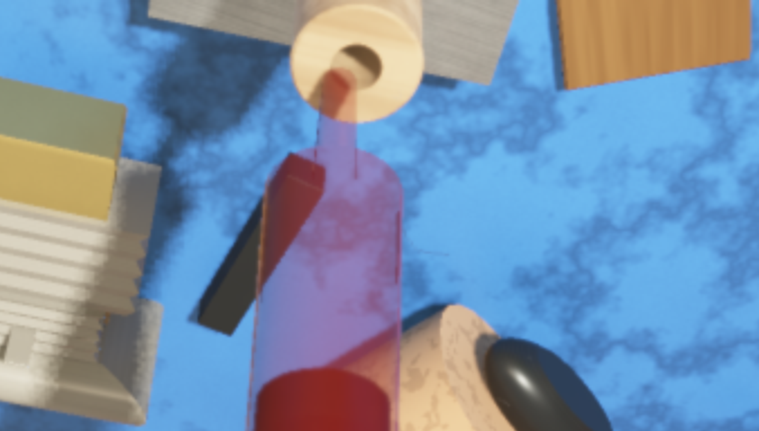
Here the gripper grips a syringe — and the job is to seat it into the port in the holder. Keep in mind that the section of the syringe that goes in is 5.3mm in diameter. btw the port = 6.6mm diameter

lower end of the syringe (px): (339, 80)
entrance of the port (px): (356, 67)
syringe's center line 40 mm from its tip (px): (326, 338)
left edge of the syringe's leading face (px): (322, 79)
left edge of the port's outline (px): (330, 66)
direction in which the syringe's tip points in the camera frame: [0.05, -0.88, 0.47]
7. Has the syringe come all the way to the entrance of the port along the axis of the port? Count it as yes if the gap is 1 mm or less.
yes
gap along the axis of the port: 0.6 mm
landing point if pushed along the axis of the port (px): (339, 77)
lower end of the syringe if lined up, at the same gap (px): (356, 70)
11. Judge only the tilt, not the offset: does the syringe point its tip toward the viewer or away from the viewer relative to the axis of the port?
toward
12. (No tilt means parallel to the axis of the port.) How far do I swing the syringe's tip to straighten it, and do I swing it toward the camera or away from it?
11°, away from the camera
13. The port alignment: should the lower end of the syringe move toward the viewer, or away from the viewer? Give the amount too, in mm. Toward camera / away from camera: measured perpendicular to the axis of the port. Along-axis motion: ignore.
toward, 1.5 mm
